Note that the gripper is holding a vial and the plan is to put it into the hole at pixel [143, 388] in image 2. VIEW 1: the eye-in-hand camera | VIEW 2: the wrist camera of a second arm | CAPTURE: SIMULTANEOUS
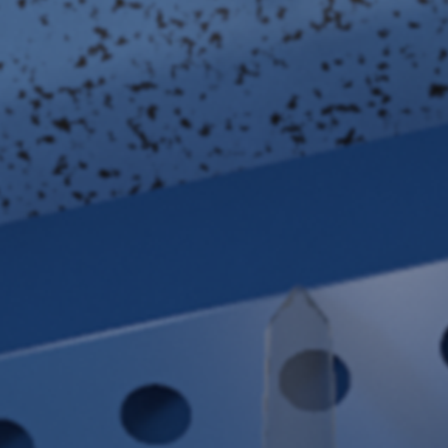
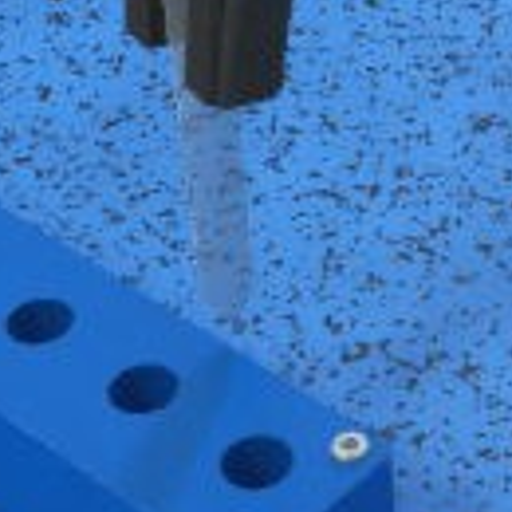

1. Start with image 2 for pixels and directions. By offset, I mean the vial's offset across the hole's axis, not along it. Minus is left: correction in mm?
-16.2 mm

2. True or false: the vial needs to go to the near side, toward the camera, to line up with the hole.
True

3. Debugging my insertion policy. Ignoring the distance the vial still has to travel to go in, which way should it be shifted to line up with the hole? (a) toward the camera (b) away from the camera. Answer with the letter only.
a
